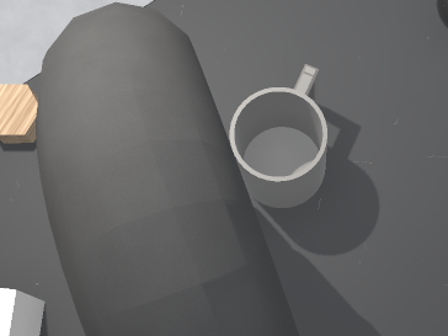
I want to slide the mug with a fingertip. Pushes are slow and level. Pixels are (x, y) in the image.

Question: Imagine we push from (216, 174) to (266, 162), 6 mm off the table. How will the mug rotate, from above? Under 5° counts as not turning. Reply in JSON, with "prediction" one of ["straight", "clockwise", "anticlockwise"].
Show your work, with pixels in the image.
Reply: In the image, it goes mostly right.
The center of mass is at (283, 146). Projected to the push's height, it's at (284, 157).
The push's line passes through the center of mass.
Pushing right, through the center of mass, slides it with almost no turn.
Answer: {"prediction": "straight"}
